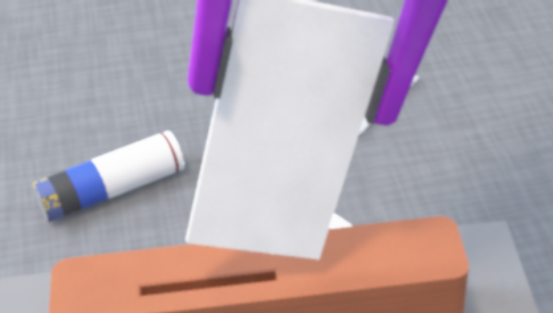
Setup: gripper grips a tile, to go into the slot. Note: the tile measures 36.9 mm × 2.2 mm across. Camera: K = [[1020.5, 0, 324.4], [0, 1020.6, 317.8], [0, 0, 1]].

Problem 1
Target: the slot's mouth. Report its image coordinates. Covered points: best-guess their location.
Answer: (208, 282)
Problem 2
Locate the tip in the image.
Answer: (253, 249)
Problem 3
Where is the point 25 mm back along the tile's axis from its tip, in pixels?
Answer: (274, 171)
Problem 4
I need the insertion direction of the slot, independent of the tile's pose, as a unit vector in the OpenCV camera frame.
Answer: [0.03, 0.65, 0.76]
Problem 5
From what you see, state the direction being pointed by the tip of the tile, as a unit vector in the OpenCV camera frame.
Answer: [-0.26, 0.77, 0.59]
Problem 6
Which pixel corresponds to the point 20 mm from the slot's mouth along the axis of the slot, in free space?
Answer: (199, 231)
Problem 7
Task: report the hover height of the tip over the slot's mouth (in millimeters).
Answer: 12.7 mm
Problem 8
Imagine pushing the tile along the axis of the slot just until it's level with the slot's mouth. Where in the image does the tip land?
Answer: (257, 281)
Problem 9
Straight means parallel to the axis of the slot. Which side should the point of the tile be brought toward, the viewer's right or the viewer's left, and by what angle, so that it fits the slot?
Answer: The viewer's right, 18.4°
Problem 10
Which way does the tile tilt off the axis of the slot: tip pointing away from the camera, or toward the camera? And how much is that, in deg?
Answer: Toward, 9.2°
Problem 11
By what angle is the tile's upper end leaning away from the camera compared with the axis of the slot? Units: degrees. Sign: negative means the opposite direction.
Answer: 9.2
